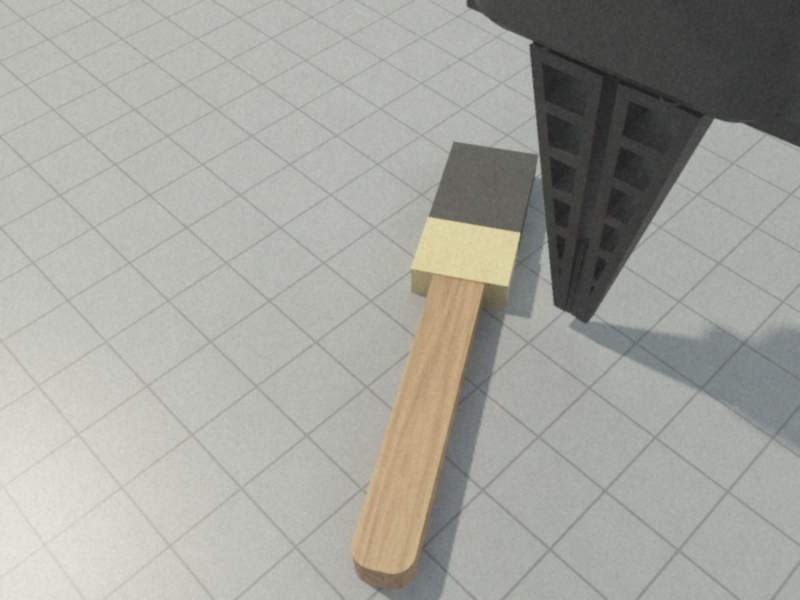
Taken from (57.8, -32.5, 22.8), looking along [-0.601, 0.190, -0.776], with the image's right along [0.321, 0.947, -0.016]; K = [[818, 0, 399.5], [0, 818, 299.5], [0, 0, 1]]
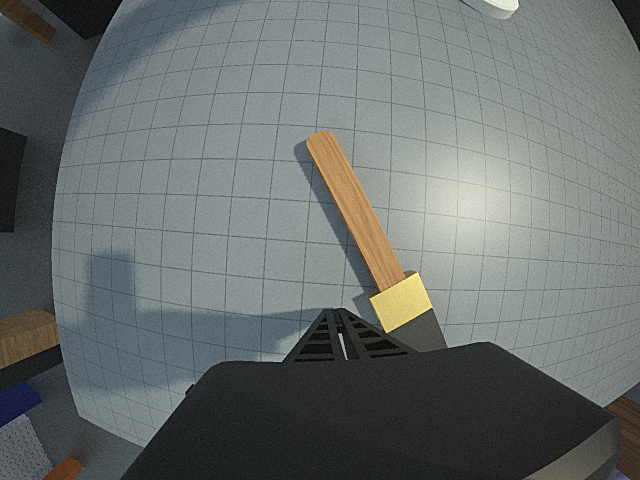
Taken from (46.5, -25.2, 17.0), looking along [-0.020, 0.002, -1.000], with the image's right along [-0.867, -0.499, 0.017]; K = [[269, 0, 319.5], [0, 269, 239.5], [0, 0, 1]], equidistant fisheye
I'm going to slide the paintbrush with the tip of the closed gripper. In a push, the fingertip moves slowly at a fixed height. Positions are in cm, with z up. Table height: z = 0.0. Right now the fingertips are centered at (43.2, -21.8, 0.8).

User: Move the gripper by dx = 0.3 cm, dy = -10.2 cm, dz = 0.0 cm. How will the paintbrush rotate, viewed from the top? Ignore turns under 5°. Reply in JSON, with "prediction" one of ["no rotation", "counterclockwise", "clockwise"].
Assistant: {"prediction": "clockwise"}
